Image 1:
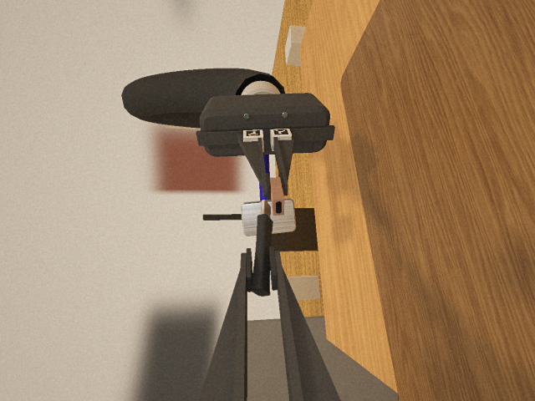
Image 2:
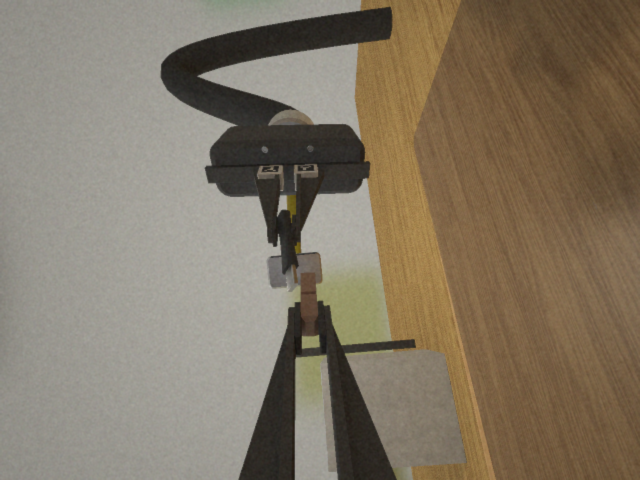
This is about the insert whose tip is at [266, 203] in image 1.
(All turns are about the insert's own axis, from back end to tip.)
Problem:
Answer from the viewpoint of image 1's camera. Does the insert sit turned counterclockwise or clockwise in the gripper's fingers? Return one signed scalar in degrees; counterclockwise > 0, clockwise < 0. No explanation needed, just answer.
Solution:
28
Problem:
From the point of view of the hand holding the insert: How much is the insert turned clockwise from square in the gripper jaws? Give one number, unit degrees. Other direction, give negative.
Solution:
-28
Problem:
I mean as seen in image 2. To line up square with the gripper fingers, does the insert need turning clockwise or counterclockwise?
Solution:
counterclockwise
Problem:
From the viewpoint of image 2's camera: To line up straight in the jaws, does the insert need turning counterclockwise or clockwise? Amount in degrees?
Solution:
counterclockwise, 28 deg
